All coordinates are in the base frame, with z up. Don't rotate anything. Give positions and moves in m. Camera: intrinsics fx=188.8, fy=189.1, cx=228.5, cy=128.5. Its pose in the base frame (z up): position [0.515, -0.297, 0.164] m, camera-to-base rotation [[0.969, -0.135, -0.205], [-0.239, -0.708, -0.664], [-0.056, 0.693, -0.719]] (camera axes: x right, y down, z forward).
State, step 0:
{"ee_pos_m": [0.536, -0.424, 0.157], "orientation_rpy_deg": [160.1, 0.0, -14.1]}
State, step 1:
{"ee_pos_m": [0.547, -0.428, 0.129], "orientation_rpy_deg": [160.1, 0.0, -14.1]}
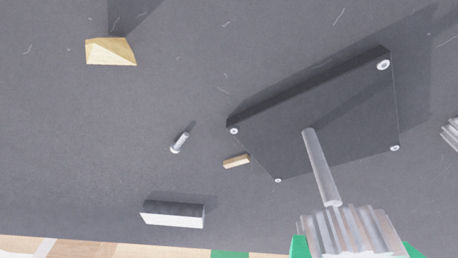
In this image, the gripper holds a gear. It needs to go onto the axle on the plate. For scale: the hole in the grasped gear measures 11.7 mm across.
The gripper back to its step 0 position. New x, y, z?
[0.536, -0.424, 0.157]

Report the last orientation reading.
[160.1, 0.0, -14.1]
